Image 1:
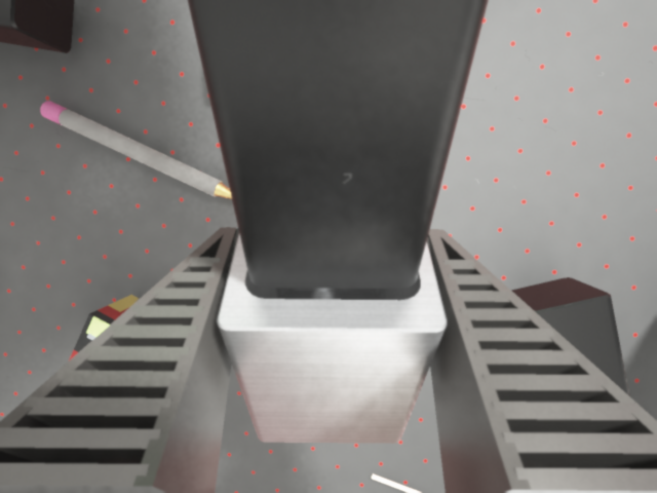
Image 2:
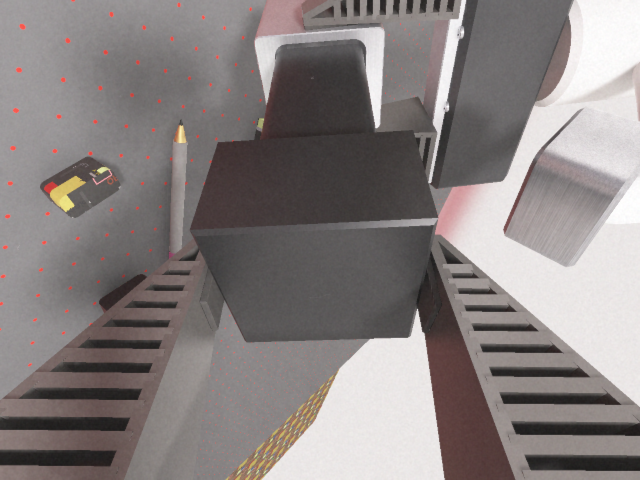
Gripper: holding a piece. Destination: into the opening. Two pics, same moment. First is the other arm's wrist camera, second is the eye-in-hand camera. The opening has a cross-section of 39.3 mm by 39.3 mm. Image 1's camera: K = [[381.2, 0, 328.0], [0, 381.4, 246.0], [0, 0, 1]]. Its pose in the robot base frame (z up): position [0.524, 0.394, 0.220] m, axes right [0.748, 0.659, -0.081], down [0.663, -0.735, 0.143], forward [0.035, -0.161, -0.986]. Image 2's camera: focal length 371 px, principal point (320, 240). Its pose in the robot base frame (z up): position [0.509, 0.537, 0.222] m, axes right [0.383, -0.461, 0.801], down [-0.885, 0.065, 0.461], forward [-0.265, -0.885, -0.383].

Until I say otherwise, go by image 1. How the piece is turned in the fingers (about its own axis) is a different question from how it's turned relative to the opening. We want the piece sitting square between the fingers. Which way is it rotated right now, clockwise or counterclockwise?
Right now it's rotated counterclockwise, by 5°.

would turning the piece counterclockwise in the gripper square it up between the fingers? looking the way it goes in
no

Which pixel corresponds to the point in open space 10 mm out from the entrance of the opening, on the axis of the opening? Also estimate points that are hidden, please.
(333, 204)

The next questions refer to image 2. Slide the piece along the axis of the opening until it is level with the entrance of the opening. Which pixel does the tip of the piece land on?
(321, 87)

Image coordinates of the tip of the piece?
(321, 88)

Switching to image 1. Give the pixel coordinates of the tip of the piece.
(333, 232)

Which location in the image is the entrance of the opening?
(332, 236)

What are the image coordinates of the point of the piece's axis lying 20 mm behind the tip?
(333, 163)

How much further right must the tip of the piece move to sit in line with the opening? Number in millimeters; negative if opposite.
0.0

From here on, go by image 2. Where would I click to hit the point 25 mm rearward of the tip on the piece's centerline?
(321, 117)

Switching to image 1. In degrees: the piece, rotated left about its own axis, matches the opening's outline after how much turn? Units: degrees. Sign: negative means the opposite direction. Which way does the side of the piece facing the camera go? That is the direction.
0

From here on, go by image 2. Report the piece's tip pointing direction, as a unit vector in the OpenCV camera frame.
[0.01, -0.75, 0.66]

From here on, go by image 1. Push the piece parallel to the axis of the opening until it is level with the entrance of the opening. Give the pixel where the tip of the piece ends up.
(332, 235)

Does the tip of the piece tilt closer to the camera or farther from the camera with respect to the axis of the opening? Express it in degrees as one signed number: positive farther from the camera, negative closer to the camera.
0

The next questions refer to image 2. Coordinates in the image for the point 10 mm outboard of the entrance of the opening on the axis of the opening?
(322, 97)

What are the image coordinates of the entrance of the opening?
(322, 87)

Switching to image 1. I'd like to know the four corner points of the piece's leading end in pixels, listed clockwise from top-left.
(270, 190), (395, 190), (413, 288), (252, 287)
